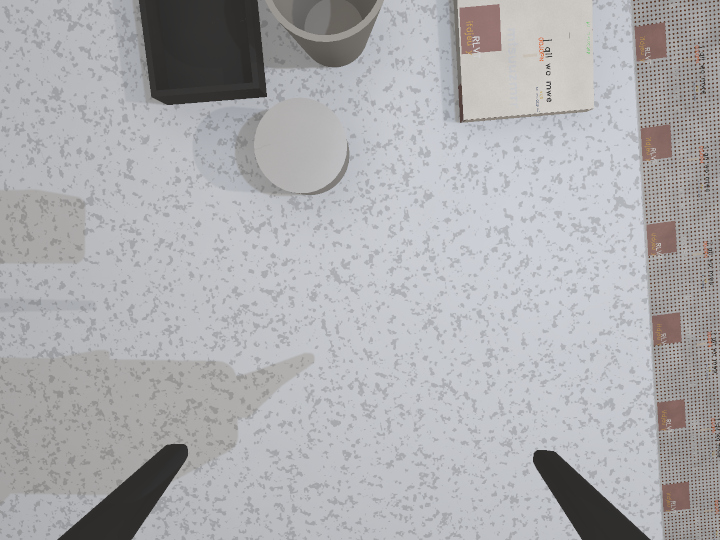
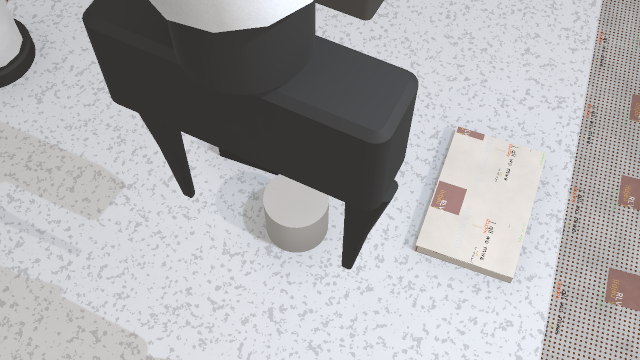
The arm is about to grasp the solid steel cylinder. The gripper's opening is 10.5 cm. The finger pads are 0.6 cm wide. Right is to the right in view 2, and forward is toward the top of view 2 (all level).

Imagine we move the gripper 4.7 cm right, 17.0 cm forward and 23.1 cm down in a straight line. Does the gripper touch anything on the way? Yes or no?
Yes
